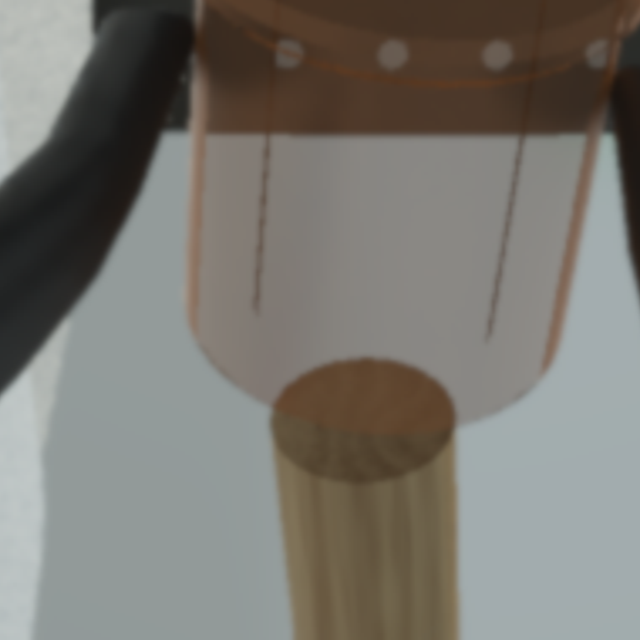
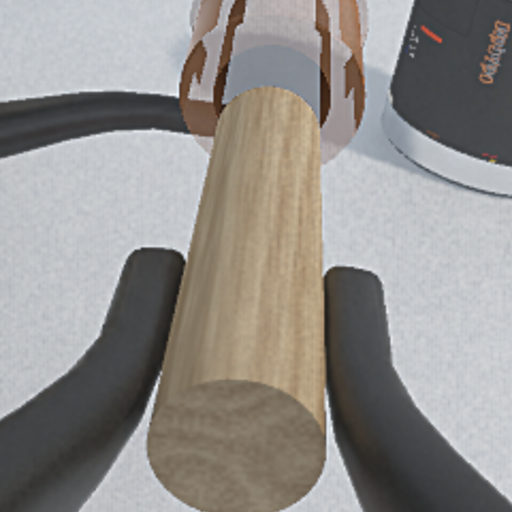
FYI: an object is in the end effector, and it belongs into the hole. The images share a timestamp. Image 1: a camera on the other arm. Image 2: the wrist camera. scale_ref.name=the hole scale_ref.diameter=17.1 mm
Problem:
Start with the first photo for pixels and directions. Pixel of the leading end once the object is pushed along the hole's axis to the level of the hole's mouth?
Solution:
x=376, y=306
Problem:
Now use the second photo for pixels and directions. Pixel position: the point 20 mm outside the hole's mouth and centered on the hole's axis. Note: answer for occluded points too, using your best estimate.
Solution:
x=264, y=169
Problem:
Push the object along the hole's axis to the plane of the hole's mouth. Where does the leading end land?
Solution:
x=271, y=98
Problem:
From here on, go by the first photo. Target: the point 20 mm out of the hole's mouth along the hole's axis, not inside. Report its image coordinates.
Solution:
x=351, y=494
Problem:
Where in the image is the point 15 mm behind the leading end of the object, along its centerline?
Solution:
x=371, y=547
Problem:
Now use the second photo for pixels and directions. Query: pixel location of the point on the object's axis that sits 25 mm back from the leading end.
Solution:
x=260, y=215
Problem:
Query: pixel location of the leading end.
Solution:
x=268, y=135
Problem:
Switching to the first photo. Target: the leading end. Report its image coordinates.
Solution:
x=362, y=418
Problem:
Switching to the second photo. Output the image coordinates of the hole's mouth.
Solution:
x=271, y=99
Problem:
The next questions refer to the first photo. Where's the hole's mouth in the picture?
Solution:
x=374, y=306
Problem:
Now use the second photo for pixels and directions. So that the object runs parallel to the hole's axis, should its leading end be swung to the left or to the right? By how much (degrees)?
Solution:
0°
